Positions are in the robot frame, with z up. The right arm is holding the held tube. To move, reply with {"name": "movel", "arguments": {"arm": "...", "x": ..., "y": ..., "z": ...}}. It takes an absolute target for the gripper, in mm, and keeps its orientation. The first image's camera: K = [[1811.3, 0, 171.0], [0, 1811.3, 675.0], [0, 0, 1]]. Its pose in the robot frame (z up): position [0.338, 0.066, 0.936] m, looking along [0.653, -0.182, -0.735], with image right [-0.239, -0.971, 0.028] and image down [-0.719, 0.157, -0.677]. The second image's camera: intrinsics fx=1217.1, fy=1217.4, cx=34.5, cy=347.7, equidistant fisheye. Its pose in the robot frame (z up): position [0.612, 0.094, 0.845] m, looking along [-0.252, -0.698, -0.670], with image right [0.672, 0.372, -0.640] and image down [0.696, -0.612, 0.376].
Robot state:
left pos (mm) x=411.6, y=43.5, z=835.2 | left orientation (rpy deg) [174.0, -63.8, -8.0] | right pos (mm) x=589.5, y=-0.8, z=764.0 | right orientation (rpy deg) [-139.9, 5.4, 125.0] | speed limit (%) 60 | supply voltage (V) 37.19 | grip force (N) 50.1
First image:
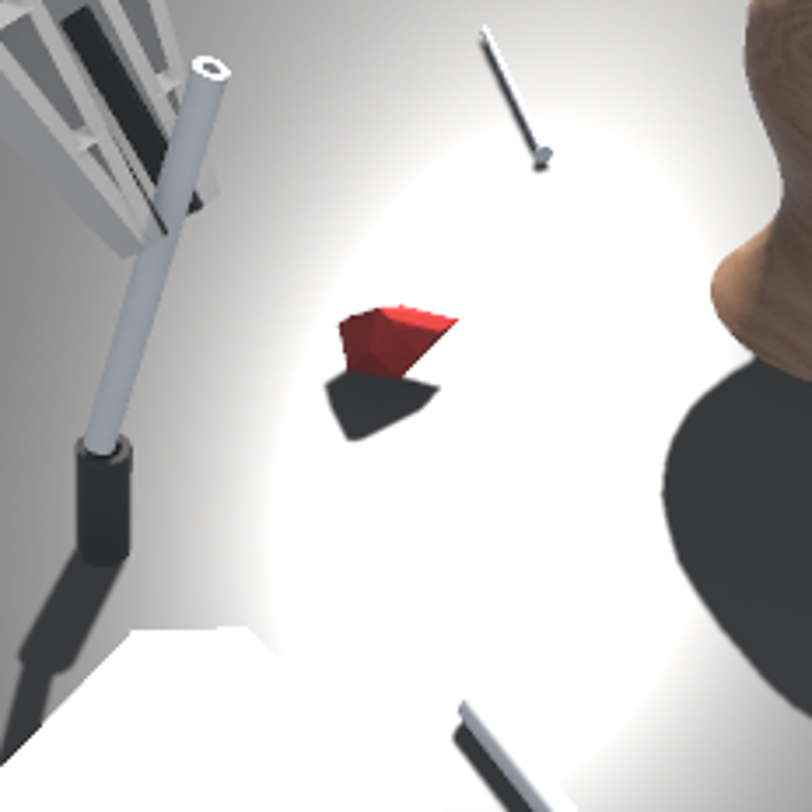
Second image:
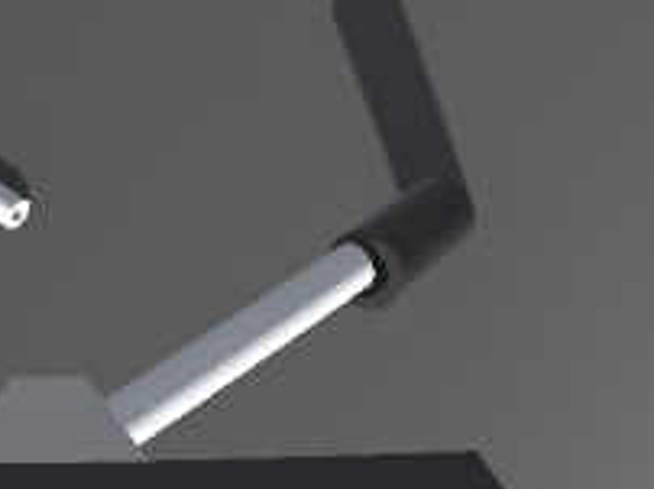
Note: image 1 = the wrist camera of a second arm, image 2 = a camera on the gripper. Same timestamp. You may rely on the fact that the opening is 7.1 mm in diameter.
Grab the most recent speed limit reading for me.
60%
